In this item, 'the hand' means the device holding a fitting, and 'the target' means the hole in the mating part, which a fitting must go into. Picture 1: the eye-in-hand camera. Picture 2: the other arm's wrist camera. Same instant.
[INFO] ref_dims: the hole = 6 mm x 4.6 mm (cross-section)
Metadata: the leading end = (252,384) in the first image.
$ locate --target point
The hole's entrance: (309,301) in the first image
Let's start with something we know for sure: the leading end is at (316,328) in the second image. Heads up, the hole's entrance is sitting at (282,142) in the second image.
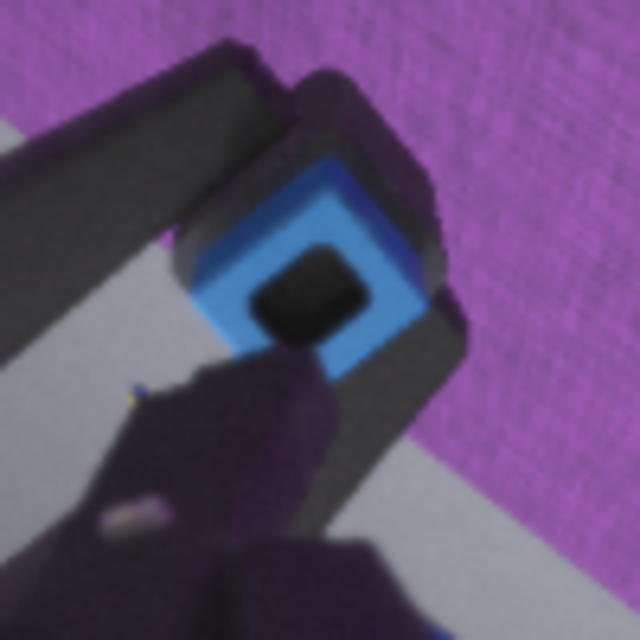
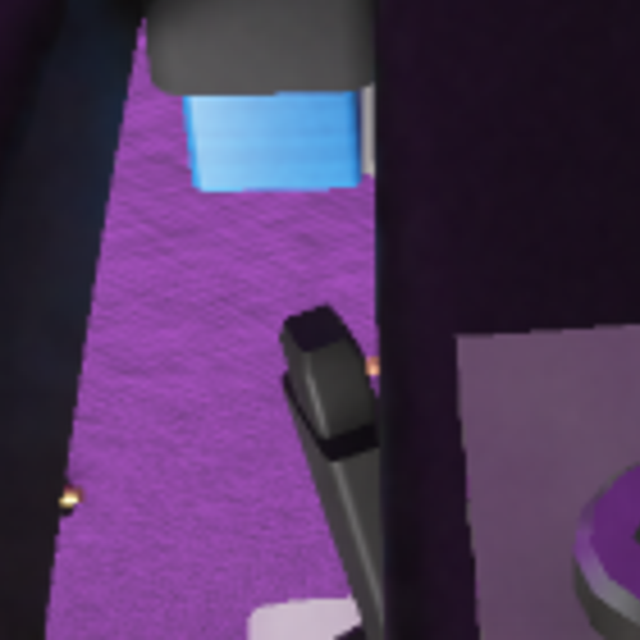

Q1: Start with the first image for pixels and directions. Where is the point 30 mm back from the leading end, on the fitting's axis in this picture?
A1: (150,581)
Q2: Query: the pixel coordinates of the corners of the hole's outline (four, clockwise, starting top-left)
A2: (240,302), (325,237), (377,299), (293,364)
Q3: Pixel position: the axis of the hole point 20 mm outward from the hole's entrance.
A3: (310,430)
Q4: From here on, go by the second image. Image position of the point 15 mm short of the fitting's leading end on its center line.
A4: (370,517)
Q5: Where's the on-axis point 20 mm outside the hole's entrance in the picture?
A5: (311,415)
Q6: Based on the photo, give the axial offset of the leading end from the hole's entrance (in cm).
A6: 1.09 cm
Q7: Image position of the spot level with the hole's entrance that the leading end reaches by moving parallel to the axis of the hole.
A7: (300,170)
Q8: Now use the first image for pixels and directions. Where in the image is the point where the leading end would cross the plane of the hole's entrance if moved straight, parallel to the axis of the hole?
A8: (256,317)
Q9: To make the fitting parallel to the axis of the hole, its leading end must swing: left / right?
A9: left
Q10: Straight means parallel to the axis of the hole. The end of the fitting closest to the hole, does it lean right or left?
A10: It leans right.
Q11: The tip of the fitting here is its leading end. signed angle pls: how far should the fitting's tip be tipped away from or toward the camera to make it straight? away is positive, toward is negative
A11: -5°
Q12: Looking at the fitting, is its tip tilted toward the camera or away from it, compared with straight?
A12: away
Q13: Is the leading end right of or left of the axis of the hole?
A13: left
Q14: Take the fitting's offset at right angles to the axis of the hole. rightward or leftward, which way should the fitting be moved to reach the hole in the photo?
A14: rightward
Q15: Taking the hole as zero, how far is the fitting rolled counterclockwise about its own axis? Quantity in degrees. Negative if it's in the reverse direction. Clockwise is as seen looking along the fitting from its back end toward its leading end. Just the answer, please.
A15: -20
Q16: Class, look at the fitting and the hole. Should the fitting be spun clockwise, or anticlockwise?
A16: anticlockwise
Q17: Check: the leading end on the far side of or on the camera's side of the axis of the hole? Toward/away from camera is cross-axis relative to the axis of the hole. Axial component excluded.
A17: far side
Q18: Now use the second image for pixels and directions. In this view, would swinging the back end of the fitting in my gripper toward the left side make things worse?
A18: No
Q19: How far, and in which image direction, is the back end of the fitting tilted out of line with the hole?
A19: 8° to the right
